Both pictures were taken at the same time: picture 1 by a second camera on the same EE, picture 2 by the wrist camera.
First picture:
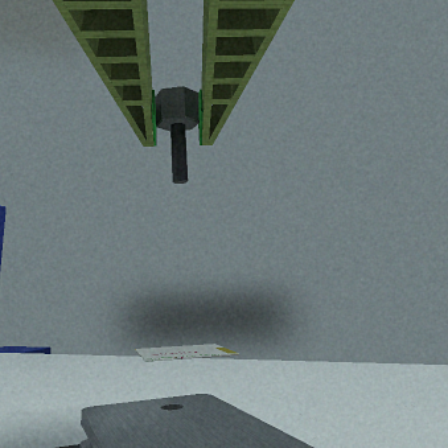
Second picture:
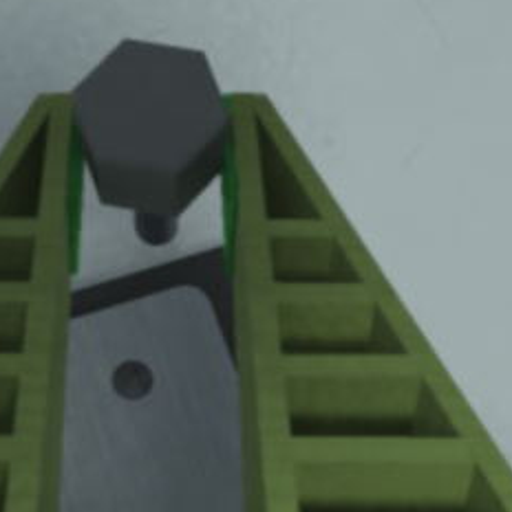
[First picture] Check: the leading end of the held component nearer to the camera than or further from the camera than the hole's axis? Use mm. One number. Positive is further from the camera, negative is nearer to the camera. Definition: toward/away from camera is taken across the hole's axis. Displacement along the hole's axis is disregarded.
-1.2
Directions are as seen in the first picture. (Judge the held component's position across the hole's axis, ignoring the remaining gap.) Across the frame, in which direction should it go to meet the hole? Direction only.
left
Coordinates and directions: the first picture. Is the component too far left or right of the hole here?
right
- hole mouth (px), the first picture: [172, 407]
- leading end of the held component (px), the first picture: [180, 182]
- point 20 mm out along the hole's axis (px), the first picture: [171, 335]
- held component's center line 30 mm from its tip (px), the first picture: [176, 101]
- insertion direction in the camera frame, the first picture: [0.03, 0.95, -0.31]
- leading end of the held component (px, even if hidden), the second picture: [156, 226]
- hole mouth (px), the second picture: [132, 380]
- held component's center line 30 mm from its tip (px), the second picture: [150, 115]
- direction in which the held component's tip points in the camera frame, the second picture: [0.03, 0.42, 0.91]
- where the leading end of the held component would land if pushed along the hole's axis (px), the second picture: [155, 386]
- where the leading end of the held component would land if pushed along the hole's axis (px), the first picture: [184, 407]
